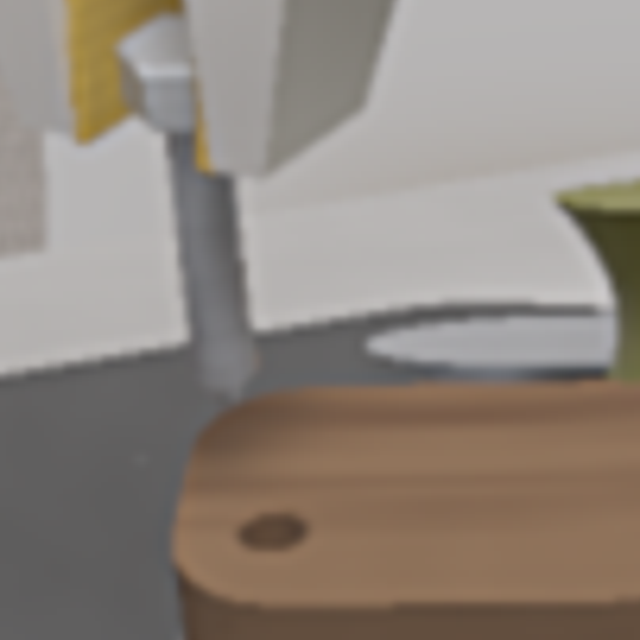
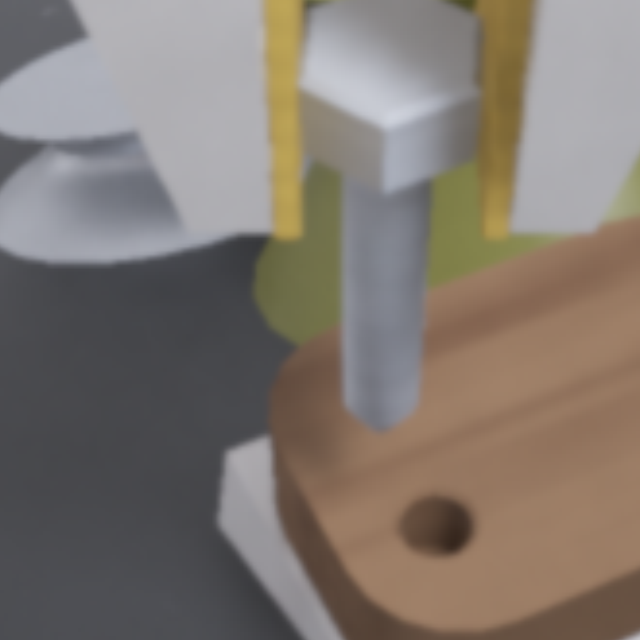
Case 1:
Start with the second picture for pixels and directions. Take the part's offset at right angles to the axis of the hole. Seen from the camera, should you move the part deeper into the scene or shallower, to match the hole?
Shallower
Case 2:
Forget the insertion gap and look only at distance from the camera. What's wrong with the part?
Too far from the camera.
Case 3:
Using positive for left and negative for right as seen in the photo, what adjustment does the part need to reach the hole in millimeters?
-5.0 mm
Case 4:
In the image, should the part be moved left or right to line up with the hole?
Right
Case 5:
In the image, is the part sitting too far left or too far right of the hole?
Left
